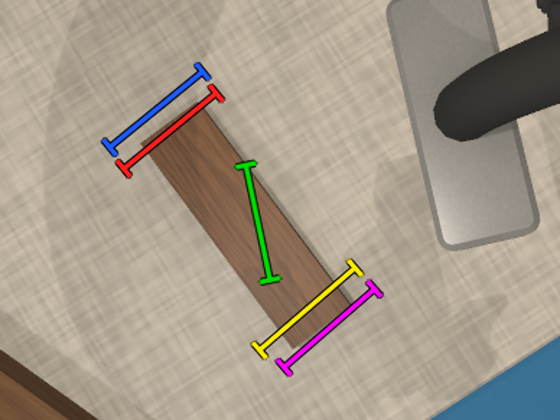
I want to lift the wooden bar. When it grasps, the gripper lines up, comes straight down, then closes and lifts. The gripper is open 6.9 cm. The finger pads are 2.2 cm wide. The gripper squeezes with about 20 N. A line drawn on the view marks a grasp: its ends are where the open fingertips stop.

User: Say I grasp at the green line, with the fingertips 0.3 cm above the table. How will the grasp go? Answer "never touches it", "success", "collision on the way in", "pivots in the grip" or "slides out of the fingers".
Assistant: collision on the way in
